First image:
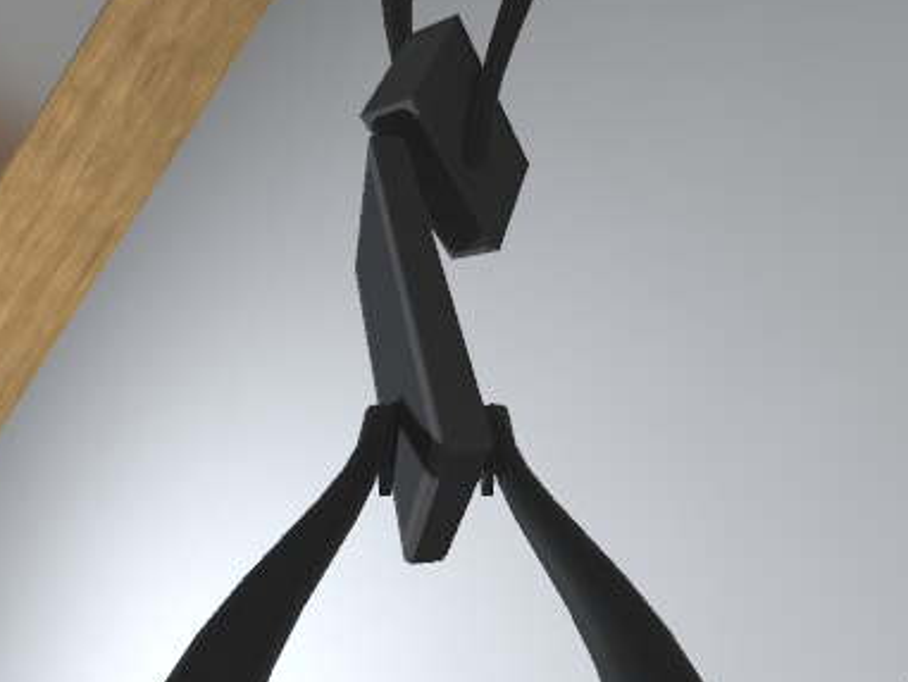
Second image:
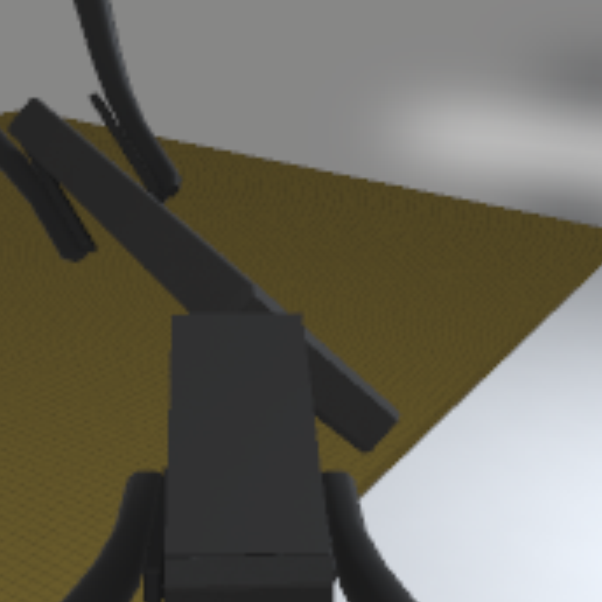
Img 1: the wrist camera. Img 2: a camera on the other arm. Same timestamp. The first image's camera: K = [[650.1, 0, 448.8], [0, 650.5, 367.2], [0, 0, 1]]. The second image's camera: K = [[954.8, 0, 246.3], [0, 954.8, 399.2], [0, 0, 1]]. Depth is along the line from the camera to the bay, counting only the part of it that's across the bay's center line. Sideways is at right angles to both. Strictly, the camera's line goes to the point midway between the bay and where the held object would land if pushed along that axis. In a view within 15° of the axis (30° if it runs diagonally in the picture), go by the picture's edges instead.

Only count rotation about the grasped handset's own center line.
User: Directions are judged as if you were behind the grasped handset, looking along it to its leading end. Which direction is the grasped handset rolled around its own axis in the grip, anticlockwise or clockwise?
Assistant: clockwise

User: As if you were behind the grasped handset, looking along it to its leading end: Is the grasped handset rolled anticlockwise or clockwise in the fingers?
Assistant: clockwise
